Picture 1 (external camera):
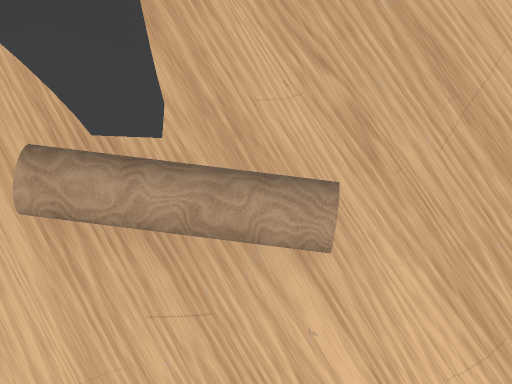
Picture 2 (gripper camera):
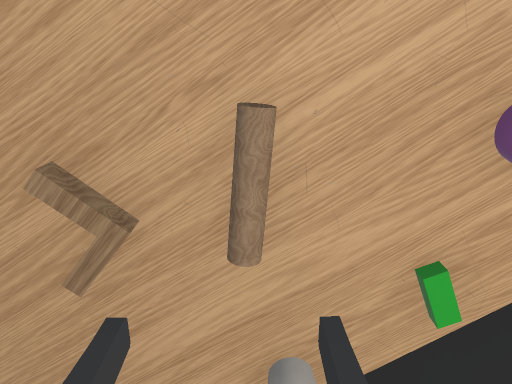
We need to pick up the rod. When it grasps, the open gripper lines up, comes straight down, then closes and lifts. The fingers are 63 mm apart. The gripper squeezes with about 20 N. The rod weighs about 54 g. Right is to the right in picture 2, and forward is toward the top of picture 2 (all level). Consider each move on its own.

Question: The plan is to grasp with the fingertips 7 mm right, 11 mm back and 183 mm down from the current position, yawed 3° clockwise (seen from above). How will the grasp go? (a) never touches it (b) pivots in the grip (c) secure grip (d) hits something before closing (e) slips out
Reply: c

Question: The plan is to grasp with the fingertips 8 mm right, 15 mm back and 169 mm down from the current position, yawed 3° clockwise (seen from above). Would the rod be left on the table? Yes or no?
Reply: Yes

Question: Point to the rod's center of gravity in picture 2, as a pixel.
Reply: [250, 186]

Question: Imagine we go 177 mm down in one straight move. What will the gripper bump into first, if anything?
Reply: Nothing

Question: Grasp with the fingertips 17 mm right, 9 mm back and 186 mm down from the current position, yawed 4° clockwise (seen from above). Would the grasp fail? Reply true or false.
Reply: false

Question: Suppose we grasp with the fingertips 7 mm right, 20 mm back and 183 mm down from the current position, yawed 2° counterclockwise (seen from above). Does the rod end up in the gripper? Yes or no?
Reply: Yes

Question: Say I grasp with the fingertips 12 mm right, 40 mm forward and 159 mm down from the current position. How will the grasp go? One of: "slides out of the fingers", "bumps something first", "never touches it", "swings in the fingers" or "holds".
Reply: never touches it

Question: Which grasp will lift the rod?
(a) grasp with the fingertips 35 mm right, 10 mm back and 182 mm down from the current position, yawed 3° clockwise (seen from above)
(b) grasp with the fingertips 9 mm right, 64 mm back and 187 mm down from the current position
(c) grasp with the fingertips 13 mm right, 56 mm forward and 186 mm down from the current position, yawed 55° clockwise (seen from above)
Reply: (b)

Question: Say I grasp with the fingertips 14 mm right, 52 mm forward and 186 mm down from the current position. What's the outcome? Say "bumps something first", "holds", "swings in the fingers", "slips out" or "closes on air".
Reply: holds

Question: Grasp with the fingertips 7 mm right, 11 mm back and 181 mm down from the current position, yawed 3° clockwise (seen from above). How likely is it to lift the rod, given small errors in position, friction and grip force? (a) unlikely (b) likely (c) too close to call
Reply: c
